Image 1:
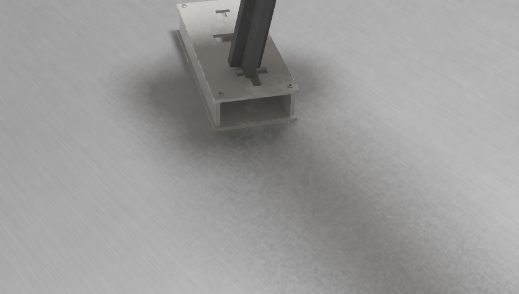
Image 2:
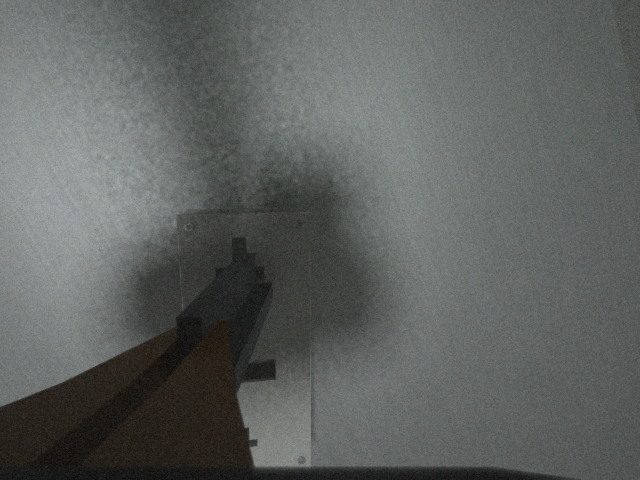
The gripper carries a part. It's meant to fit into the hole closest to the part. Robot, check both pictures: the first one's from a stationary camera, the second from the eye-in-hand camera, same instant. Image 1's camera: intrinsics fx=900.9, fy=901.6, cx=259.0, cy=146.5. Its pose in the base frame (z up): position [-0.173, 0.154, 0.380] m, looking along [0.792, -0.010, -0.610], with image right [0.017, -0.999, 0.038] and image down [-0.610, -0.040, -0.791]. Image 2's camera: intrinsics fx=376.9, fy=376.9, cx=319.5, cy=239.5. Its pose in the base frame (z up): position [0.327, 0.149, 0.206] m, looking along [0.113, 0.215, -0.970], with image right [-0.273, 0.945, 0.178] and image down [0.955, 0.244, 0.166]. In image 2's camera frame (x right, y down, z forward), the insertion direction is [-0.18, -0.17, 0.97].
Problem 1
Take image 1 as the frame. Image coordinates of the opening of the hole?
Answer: (254, 77)
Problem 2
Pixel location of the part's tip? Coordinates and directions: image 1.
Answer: (246, 69)
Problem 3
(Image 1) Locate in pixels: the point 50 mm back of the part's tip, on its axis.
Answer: (260, 7)
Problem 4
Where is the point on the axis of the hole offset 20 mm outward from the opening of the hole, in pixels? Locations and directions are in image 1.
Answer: (254, 53)
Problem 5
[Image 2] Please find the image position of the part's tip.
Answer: (248, 276)
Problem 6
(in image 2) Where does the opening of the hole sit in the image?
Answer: (239, 261)
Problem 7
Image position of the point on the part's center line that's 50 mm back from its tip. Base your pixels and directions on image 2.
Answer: (221, 314)
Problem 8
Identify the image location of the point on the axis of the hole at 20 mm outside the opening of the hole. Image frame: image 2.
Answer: (238, 271)
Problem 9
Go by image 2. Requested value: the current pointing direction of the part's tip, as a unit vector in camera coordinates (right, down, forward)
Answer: [0.00, -0.17, 0.99]
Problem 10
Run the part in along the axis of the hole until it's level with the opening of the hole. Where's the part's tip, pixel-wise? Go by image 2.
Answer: (248, 274)
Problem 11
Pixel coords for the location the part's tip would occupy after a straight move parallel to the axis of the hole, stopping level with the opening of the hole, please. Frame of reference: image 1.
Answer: (246, 72)
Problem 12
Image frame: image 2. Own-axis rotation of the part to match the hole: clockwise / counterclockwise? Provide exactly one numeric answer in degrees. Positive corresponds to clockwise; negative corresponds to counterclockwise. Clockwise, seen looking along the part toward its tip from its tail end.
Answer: 0
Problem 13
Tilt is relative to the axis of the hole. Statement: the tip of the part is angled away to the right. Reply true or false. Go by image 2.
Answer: true
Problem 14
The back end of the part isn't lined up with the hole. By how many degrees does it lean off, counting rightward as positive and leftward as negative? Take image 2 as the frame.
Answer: -10°
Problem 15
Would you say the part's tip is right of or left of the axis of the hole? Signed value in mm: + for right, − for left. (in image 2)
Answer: +4.0
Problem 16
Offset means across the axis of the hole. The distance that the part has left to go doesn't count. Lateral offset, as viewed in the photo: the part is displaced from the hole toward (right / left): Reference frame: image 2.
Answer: Right
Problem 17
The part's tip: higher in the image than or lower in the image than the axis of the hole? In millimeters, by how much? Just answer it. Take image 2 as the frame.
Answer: Lower, 7.0 mm
